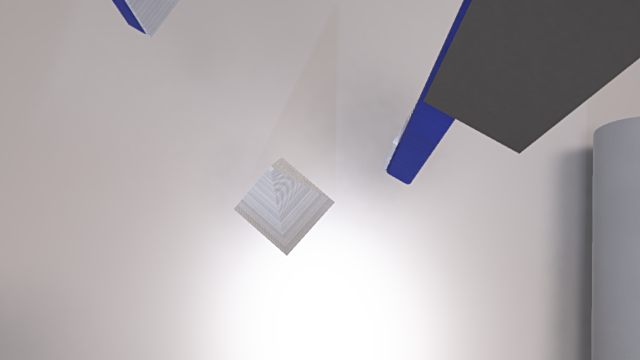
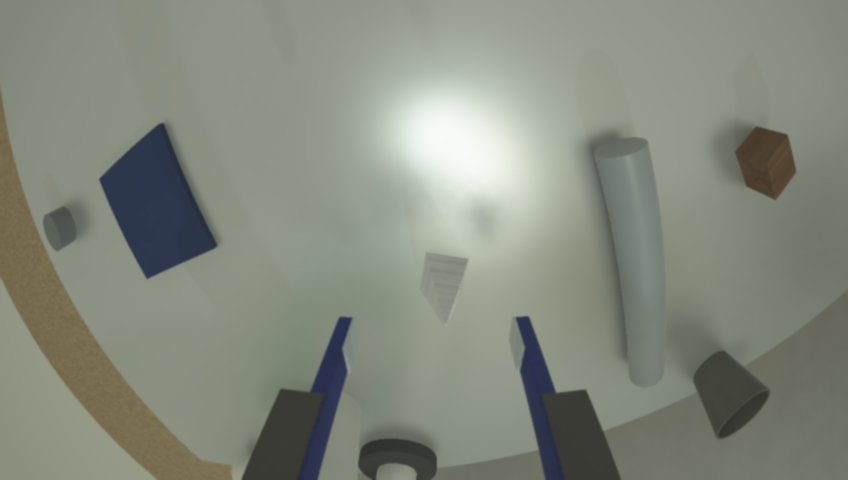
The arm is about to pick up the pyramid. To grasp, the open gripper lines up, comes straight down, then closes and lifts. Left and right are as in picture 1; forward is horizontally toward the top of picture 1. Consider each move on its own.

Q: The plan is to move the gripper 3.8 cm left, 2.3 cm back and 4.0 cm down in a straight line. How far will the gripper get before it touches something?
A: All the way

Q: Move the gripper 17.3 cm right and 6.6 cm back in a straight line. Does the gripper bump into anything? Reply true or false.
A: false

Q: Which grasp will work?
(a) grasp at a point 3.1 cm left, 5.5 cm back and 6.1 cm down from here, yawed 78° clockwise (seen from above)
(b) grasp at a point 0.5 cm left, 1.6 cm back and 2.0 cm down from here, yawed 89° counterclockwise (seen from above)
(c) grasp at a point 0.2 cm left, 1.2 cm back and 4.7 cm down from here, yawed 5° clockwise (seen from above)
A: (c)

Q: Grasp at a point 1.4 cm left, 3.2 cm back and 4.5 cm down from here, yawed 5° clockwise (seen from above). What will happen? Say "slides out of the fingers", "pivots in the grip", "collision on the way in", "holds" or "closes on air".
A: closes on air
